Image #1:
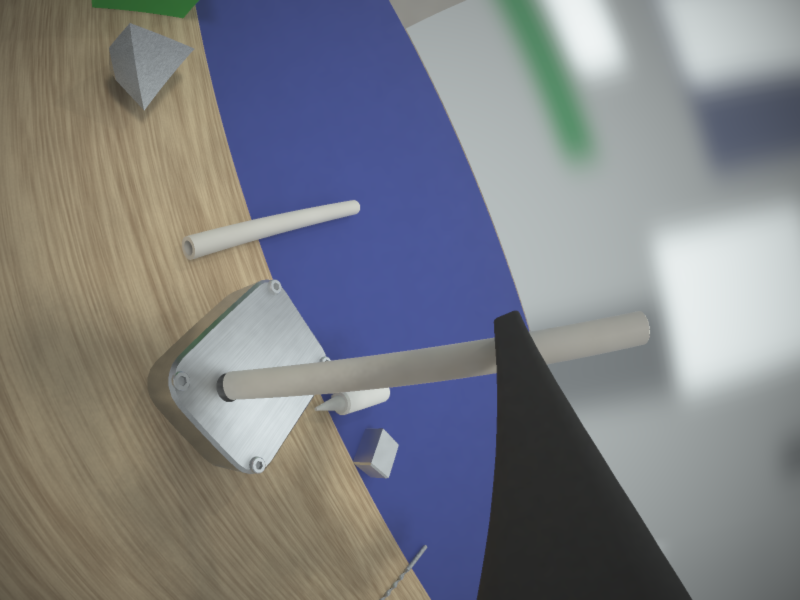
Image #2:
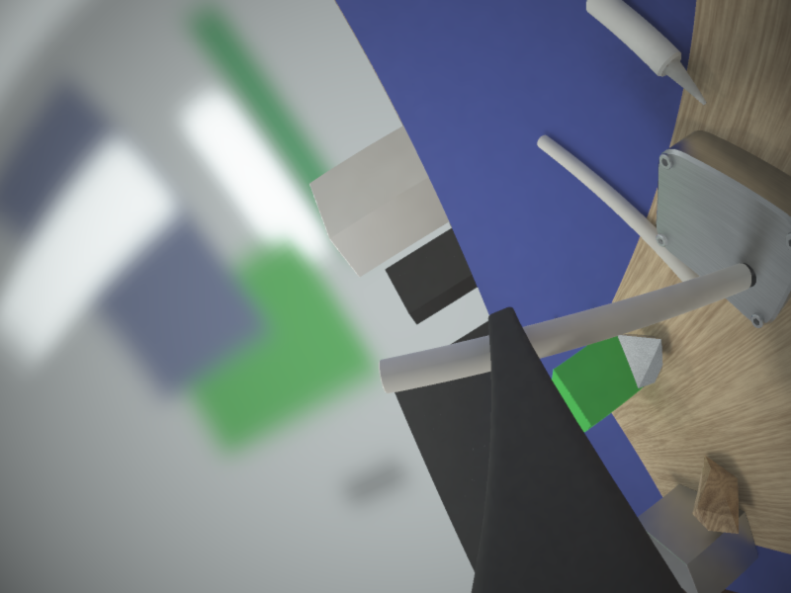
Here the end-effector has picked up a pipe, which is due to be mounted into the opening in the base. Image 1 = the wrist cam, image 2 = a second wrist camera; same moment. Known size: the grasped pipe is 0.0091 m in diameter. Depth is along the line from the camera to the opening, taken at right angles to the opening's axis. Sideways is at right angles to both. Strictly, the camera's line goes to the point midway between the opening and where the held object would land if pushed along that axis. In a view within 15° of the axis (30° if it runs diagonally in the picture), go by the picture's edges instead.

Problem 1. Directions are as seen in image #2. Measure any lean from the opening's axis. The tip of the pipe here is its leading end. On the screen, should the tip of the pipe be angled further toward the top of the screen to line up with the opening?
Yes
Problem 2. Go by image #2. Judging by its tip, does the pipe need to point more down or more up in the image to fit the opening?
up
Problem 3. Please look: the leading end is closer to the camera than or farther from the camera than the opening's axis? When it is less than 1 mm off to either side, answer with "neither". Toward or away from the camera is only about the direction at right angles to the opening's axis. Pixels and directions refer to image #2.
neither
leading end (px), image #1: (232, 385)
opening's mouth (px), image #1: (228, 387)
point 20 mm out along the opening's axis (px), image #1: (265, 384)
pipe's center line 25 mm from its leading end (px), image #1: (299, 380)
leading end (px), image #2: (742, 276)
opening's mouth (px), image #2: (746, 275)
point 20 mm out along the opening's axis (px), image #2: (716, 307)
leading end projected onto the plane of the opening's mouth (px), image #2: (744, 274)
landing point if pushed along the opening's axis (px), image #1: (229, 385)
